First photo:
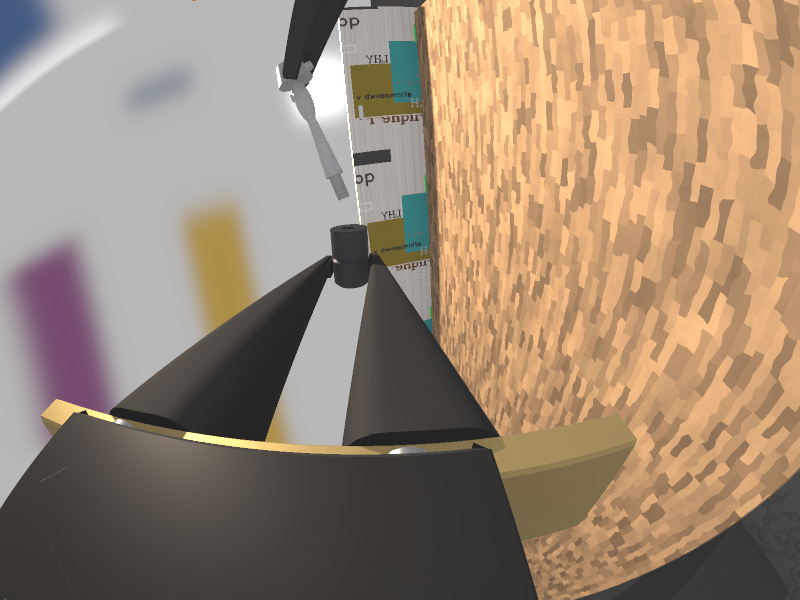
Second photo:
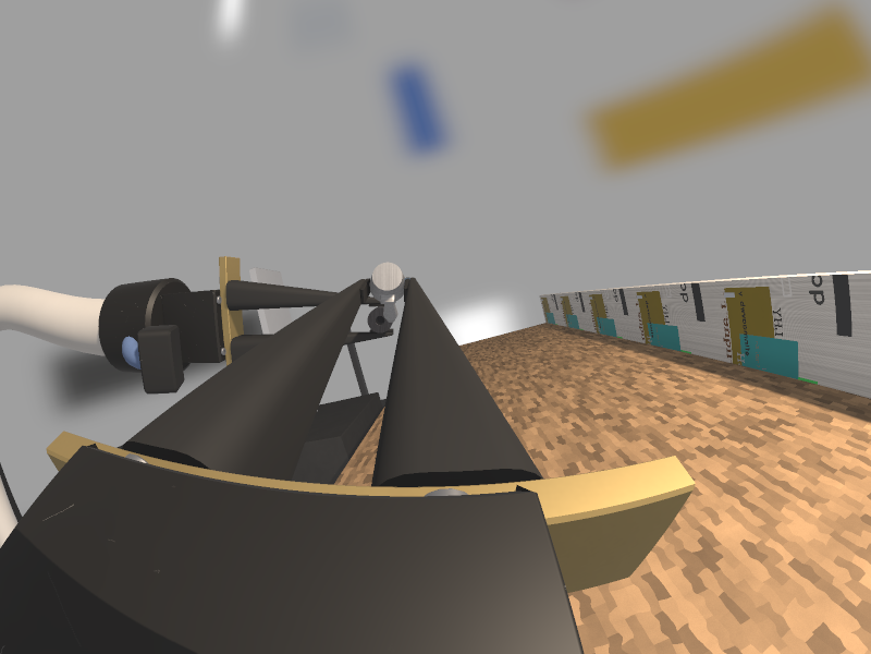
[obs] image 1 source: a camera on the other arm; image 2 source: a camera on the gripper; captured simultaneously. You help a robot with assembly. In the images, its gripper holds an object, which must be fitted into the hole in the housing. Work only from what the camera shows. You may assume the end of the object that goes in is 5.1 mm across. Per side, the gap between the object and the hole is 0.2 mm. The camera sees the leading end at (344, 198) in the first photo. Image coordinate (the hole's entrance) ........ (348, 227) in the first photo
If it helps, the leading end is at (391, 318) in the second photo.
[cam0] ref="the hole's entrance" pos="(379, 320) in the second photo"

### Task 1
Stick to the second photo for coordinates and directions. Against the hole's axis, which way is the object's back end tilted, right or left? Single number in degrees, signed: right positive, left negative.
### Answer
3
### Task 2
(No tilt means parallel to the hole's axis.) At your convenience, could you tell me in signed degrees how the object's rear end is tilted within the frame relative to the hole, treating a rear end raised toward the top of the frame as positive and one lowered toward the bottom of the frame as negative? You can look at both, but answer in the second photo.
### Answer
+20°
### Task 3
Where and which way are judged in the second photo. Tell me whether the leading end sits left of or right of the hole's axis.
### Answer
right
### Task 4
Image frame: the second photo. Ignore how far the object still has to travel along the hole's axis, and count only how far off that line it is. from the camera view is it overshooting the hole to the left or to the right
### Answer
to the right
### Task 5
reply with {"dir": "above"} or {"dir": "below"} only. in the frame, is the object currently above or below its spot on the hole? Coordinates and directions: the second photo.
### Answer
{"dir": "above"}
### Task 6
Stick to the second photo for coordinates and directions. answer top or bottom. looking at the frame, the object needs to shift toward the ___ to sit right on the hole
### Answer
bottom
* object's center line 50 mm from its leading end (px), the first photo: (300, 94)
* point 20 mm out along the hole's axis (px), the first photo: (346, 178)
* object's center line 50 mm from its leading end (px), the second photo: (388, 289)
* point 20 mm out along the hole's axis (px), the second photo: (376, 324)
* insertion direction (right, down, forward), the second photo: [-0.06, -0.13, 0.99]
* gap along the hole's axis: 11 mm
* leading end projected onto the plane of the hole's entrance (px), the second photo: (392, 316)
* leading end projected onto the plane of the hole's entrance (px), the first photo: (345, 224)
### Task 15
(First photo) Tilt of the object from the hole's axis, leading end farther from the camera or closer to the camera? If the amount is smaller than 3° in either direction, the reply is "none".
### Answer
closer
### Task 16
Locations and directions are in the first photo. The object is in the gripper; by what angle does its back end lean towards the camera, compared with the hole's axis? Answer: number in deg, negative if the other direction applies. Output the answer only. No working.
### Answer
-6
